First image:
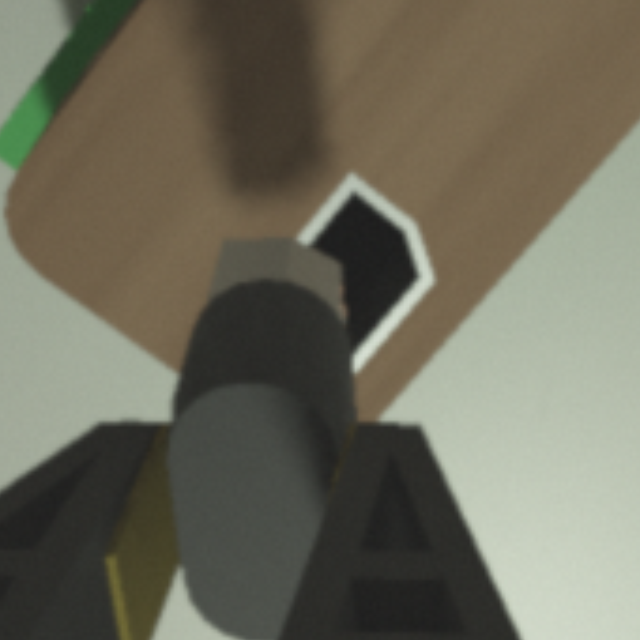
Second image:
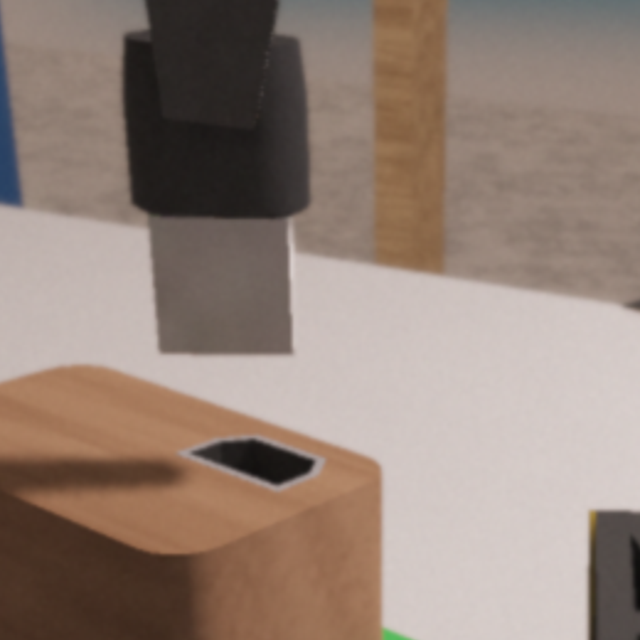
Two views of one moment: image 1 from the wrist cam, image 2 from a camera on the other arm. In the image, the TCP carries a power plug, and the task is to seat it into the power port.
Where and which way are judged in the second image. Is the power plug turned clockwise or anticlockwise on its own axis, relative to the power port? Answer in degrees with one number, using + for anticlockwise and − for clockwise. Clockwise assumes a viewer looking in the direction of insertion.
42

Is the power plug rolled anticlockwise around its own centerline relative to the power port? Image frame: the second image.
yes

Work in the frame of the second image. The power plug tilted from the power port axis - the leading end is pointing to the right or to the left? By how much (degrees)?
0°

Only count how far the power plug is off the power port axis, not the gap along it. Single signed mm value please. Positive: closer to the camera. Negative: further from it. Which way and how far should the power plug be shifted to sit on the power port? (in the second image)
-3.1

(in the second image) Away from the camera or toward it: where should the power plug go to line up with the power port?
Away from it

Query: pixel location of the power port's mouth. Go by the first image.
(339, 291)

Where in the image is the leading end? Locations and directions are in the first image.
(289, 330)

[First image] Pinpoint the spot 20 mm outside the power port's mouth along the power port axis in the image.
(331, 373)

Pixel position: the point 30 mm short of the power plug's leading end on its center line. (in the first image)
(265, 483)

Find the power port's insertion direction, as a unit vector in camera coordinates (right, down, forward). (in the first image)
[-0.09, -0.48, 0.87]

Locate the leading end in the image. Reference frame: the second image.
(229, 344)

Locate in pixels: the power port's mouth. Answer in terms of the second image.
(258, 459)

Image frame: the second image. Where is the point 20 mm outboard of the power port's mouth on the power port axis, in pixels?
(251, 310)

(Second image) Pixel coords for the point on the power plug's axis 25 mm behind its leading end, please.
(217, 135)

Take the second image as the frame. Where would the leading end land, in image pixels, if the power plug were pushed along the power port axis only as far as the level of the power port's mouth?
(236, 469)

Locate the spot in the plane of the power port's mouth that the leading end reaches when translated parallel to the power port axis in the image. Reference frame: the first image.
(299, 265)

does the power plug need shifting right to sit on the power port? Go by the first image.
yes
